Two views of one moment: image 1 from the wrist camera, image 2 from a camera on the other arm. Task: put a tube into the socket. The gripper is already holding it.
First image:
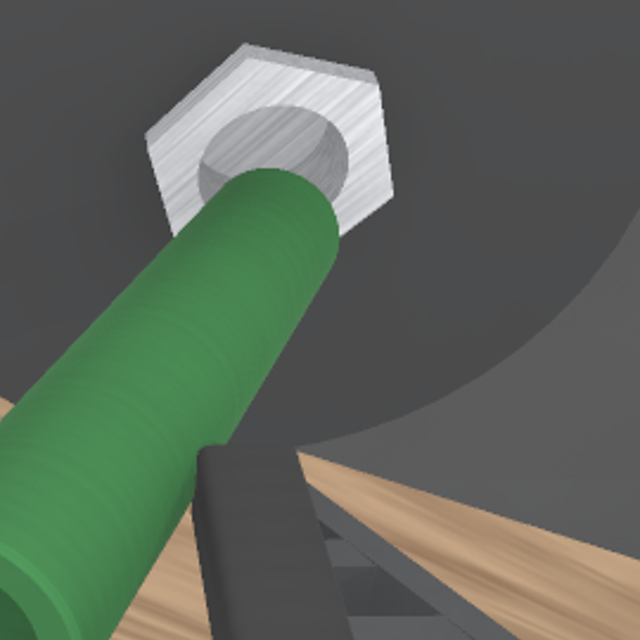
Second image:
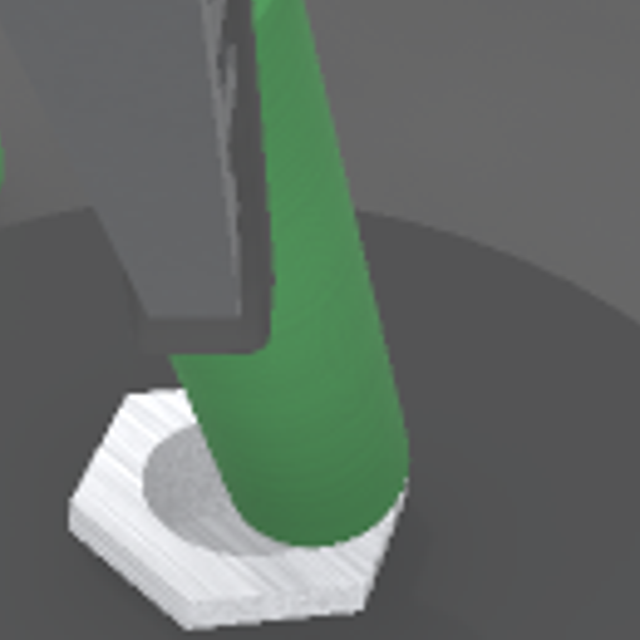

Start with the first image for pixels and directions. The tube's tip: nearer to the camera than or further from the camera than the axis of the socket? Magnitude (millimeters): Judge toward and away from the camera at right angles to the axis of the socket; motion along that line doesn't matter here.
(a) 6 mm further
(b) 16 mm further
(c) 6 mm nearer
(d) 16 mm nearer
a
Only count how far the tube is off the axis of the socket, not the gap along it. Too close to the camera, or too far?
Too far.
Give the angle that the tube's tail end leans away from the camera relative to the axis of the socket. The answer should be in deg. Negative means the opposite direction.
-21
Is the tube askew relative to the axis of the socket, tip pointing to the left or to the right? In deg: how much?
19 deg right
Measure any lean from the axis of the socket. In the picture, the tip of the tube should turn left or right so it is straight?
left
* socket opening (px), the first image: (272, 172)
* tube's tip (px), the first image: (271, 234)
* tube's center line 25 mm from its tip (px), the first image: (204, 321)
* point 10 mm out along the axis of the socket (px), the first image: (286, 222)
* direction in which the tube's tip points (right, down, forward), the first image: [0.40, -0.45, 0.80]
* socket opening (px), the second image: (242, 485)
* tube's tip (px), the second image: (315, 460)
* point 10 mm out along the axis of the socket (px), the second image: (253, 398)
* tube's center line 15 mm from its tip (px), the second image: (291, 387)
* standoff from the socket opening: 4 mm
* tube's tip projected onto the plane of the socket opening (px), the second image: (310, 493)
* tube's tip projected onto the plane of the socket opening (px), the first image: (266, 215)
